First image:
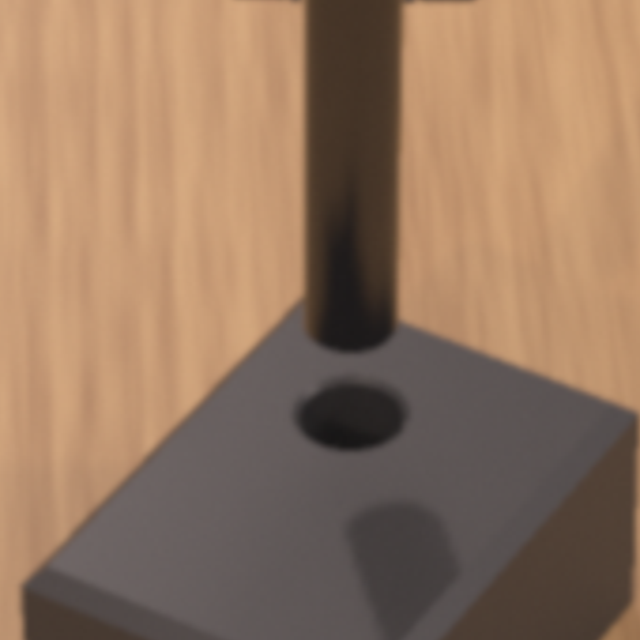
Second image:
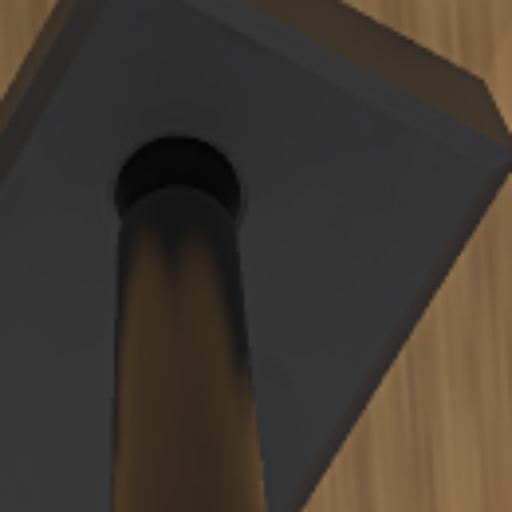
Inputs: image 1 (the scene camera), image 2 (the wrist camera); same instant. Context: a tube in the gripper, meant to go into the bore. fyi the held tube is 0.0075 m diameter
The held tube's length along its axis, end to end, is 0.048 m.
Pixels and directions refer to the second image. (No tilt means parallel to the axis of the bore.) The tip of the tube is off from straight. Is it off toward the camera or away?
toward
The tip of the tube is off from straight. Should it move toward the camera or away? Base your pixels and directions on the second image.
away
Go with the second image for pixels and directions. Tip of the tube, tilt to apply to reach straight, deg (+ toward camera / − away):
-4°
